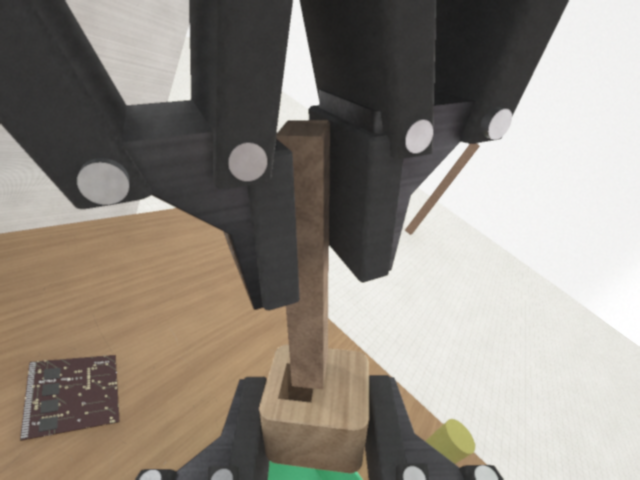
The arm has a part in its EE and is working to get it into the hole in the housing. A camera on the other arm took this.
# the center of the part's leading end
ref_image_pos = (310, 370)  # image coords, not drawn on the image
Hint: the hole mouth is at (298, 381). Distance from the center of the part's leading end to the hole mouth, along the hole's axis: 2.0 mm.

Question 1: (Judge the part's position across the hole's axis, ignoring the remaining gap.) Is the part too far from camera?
Yes
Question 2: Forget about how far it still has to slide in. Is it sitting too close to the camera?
No
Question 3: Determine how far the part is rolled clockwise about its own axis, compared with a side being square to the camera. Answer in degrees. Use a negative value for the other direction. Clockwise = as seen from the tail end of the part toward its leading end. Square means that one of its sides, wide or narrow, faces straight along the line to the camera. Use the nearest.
+10
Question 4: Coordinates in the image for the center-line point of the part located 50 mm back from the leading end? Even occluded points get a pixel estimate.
(304, 187)
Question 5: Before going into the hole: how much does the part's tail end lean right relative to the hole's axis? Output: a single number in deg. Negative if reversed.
-1
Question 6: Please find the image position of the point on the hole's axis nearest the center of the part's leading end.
(297, 376)
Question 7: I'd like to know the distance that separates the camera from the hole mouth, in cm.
9.4 cm
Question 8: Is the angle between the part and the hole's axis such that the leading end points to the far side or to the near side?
Far side
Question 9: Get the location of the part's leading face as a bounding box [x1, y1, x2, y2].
[292, 353, 327, 390]
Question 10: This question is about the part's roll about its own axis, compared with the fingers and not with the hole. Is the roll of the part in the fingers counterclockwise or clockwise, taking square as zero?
Clockwise
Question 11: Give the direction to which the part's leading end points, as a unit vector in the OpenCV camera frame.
[0.01, 0.84, 0.55]
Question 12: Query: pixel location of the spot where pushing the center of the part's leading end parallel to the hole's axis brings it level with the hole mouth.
(310, 376)
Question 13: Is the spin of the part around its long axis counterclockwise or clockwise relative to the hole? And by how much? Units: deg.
0°
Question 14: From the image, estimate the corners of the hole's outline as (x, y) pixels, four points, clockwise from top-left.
(286, 363), (316, 366), (311, 402), (277, 398)
